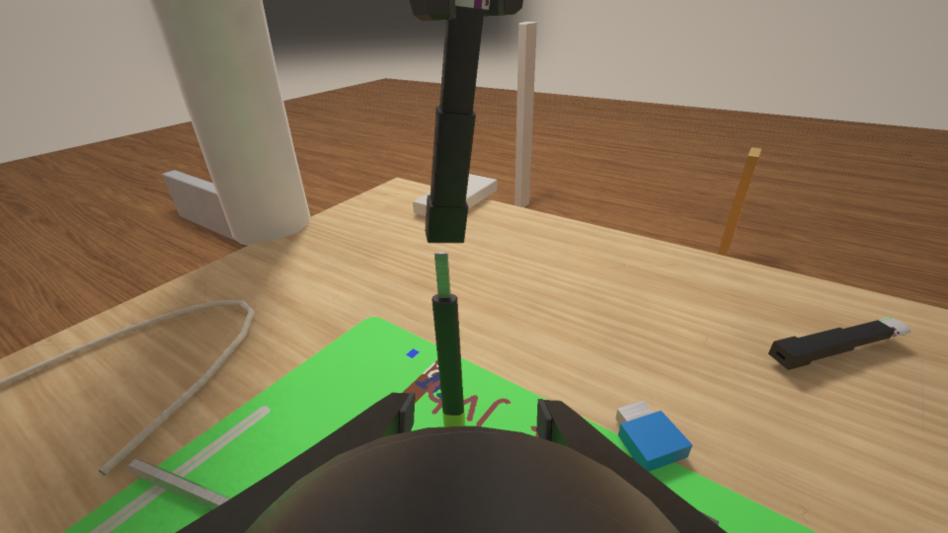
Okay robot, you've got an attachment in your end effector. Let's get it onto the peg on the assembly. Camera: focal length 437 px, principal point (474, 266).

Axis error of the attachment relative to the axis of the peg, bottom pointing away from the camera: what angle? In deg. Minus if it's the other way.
1
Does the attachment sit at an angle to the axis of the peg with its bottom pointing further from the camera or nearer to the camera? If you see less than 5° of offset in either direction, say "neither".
neither
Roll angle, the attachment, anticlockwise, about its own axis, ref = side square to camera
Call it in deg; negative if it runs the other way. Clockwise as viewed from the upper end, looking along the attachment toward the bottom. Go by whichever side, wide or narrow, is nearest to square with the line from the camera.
10
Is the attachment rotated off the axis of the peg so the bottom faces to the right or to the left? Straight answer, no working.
left
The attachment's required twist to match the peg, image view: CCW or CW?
CW
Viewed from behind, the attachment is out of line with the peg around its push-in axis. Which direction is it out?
Counterclockwise
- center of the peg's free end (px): (441, 252)
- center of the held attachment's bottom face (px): (444, 236)
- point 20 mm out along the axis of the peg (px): (437, 209)
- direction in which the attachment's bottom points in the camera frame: [-0.12, 0.84, 0.54]
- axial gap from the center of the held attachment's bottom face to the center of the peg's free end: 7.6 mm
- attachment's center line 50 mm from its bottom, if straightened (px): (435, 110)
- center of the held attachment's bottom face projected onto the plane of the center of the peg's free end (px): (445, 252)
